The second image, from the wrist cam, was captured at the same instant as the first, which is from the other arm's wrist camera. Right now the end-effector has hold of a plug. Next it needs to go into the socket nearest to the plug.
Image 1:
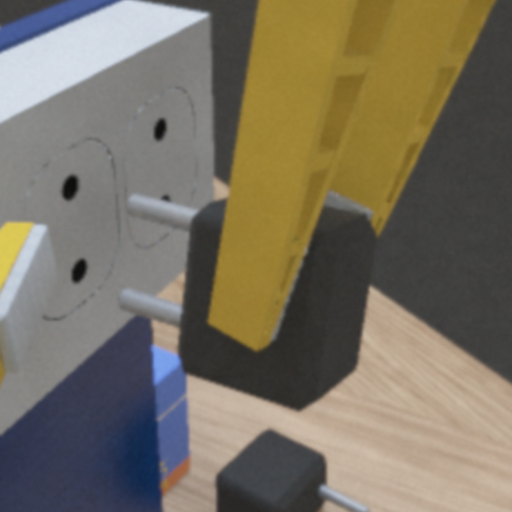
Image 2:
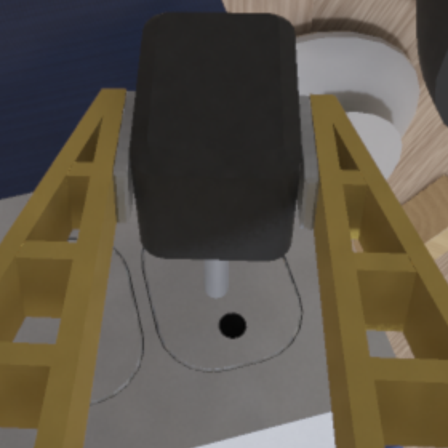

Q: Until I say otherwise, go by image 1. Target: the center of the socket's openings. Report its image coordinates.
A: (75, 230)

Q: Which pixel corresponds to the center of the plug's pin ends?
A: (127, 252)

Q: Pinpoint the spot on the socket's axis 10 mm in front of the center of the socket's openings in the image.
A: (117, 242)

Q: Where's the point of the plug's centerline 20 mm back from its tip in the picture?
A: (216, 277)

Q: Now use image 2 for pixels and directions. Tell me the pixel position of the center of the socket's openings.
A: (219, 281)

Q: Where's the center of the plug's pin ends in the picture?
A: (217, 241)

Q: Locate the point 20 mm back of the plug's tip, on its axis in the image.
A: (217, 180)

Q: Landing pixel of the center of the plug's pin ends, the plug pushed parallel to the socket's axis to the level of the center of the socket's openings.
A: (218, 275)

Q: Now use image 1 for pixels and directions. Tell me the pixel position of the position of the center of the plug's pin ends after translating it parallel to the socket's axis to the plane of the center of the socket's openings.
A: (75, 236)

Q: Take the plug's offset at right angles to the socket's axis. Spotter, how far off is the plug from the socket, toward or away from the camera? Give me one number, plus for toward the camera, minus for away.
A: -1 mm

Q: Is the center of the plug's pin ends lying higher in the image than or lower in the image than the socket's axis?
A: Lower

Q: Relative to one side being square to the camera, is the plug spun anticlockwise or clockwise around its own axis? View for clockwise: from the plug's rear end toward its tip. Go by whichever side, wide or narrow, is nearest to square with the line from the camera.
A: Anticlockwise

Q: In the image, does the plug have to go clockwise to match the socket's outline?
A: No.

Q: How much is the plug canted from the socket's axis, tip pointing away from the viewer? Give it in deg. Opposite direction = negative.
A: 1

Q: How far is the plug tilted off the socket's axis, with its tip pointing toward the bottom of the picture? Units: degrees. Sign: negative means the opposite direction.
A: 1

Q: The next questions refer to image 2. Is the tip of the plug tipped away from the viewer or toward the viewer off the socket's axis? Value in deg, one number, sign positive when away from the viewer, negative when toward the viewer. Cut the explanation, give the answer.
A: 1
